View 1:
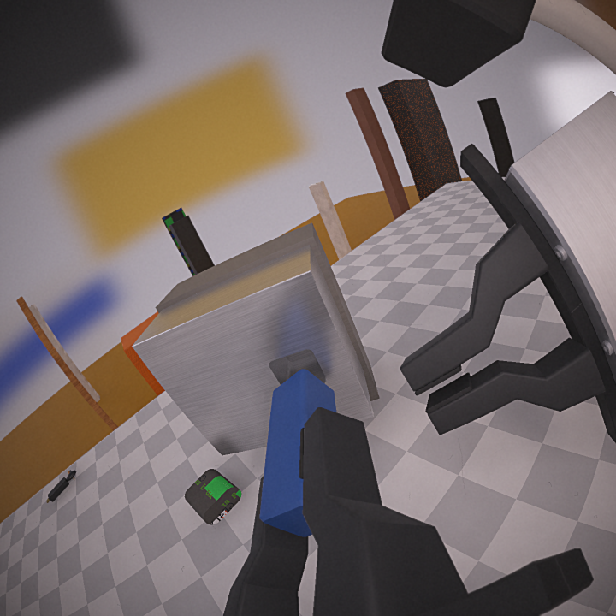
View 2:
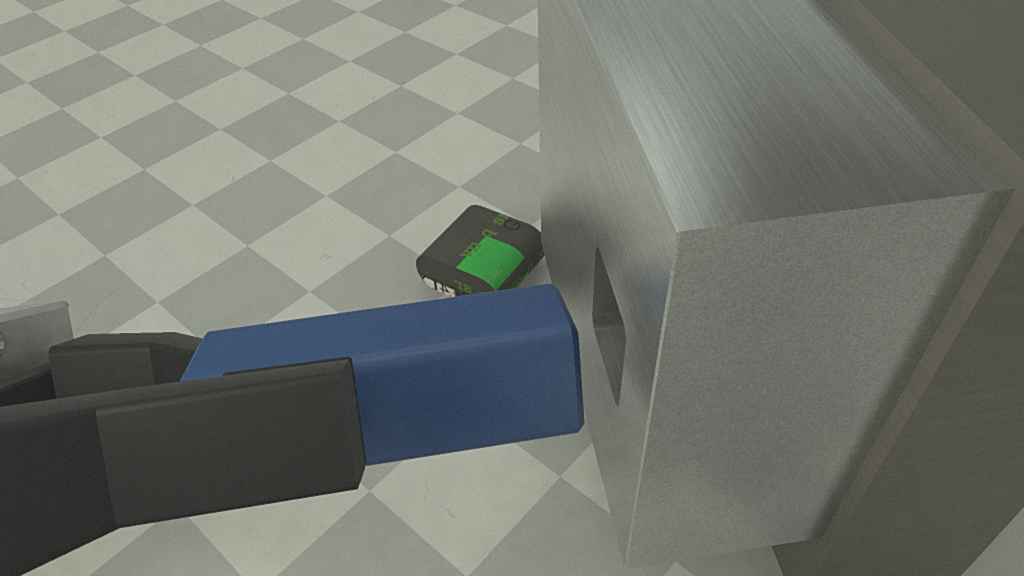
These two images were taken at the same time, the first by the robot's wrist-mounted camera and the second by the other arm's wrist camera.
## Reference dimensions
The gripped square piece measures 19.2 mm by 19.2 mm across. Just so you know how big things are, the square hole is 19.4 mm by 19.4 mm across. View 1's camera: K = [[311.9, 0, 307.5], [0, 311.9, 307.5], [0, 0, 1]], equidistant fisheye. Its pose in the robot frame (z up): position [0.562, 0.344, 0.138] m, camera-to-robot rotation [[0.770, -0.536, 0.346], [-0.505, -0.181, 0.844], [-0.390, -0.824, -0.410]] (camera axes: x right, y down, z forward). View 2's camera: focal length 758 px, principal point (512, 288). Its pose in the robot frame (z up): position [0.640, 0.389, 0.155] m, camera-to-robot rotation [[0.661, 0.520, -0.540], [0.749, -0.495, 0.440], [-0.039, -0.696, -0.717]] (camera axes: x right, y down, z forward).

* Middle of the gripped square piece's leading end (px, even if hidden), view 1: (303, 391)
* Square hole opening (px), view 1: (298, 372)
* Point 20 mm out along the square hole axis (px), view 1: (296, 406)
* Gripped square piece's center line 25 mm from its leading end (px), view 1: (303, 437)
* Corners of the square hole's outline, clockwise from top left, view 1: (266, 362), (310, 347), (328, 382), (287, 395)
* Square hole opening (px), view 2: (607, 326)
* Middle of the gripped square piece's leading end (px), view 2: (570, 354)
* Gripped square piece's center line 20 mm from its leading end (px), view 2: (448, 372)
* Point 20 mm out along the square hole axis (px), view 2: (481, 343)
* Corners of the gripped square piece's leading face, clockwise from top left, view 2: (557, 286), (578, 332), (584, 427), (564, 373)
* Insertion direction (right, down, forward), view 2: [0.99, -0.13, 0.07]
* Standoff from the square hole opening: 0.0058 m
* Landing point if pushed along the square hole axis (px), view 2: (605, 349)
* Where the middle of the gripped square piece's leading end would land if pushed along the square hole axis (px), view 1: (303, 382)
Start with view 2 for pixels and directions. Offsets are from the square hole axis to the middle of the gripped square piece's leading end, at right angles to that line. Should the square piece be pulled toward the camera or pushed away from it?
pulled
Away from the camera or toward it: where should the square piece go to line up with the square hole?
Toward it
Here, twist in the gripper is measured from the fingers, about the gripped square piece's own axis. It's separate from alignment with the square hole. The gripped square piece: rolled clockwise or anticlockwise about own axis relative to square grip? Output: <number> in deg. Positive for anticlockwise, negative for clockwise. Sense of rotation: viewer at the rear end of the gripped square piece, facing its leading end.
-18
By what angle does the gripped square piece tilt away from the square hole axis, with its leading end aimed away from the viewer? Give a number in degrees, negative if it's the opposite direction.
0
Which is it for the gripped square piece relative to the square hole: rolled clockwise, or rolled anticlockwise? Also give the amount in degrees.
22 degrees anticlockwise
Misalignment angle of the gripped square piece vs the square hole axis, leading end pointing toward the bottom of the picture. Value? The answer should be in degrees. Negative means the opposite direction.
-1
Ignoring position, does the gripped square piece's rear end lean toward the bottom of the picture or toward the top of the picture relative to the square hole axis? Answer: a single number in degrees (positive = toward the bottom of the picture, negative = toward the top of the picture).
1
